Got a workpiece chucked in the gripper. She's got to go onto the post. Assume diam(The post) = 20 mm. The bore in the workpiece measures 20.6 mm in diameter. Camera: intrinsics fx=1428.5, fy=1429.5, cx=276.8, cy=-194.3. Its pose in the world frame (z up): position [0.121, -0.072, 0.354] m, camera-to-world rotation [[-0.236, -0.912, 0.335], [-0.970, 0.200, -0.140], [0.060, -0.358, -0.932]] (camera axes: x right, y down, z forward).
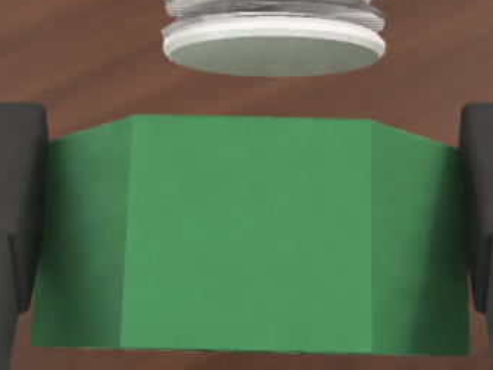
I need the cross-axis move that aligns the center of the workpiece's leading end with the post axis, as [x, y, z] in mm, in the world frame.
[-0.3, -1.3, 5.4]
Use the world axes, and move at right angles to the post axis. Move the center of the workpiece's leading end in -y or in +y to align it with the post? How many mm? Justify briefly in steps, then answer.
Move right ≈ 1.6 mm, along [-0.24, -0.97, 0.05]
Move away from the camera ≈ -5.3 mm, along [-0.01, -0.05, -1.00]
y: 1.6 × -0.97 + -5.3 × -0.05 = -1.3 mm
=> 1.3 mm -y
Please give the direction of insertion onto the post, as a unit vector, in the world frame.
[0.97, -0.24, 0.00]
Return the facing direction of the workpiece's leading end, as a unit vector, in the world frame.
[0.97, -0.26, 0.00]
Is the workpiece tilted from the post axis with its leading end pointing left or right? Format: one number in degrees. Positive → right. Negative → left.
1
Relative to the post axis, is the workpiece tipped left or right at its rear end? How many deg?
1° left
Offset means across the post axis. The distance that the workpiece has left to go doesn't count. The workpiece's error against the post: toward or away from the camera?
Away
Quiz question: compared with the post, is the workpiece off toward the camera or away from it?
Away from it
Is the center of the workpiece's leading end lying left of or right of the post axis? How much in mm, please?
1.6 mm left
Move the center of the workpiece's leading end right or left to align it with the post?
Right
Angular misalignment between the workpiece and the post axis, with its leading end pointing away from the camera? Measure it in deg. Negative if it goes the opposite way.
0
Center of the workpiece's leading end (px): (255, 145)
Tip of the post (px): (274, 57)
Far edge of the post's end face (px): (273, 76)
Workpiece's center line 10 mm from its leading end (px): (251, 264)
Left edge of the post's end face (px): (169, 57)
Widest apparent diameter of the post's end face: 209 px
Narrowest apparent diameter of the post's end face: 41 px
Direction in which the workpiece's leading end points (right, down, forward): [0.02, -0.93, 0.36]
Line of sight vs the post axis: 79°
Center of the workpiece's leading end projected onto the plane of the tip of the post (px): (255, 69)
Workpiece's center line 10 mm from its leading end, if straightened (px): (253, 264)
